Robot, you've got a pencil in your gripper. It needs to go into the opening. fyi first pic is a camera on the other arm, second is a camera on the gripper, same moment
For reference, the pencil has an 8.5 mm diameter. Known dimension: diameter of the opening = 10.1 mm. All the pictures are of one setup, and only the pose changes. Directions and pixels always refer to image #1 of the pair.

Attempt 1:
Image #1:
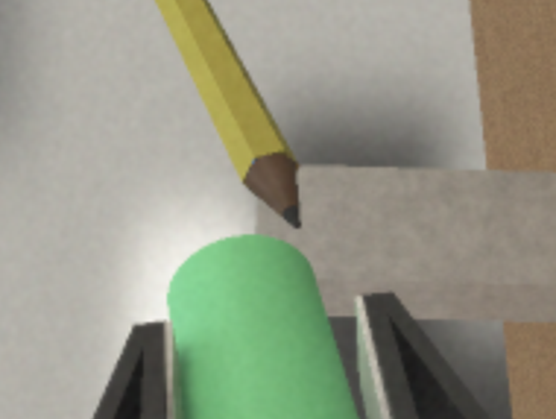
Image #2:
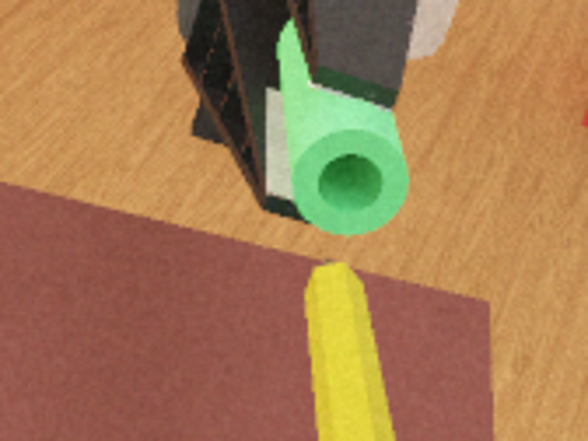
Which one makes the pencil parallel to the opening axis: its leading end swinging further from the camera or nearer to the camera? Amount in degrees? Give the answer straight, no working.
Nearer, 5 deg
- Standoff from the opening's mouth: 9 mm

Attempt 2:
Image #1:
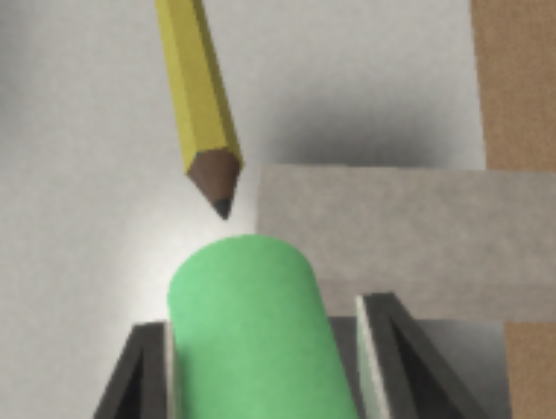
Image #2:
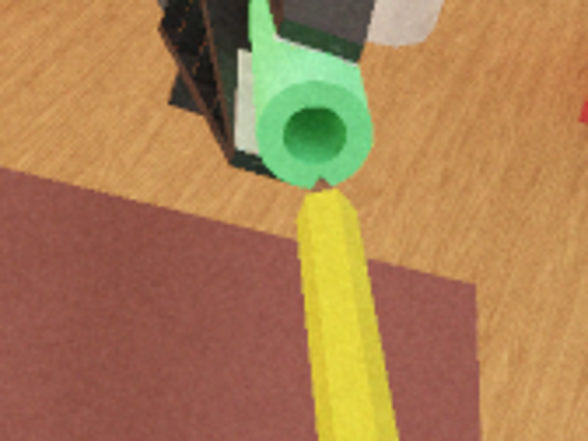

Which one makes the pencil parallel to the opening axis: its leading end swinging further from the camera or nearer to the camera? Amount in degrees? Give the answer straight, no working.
0 deg
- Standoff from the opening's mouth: 15 mm
